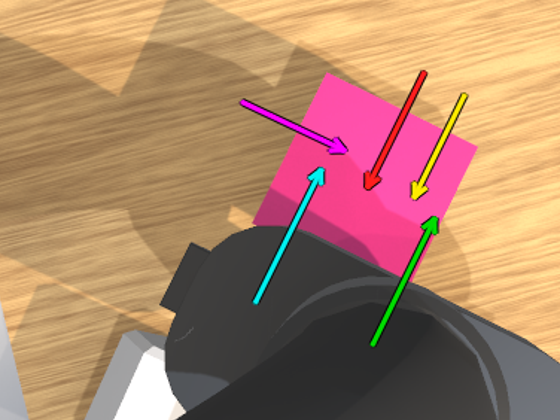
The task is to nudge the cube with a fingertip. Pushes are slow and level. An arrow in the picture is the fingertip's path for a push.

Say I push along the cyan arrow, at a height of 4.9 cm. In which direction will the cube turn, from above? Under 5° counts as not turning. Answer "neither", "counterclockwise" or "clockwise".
clockwise
